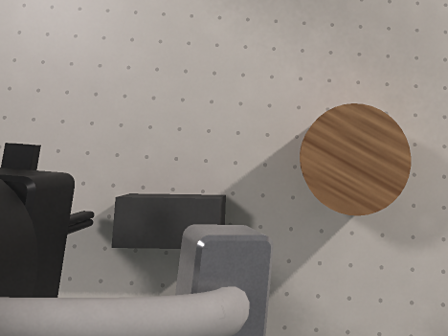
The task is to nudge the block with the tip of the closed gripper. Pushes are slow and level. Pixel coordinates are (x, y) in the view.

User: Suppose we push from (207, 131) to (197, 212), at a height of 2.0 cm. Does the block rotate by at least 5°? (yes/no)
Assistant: yes
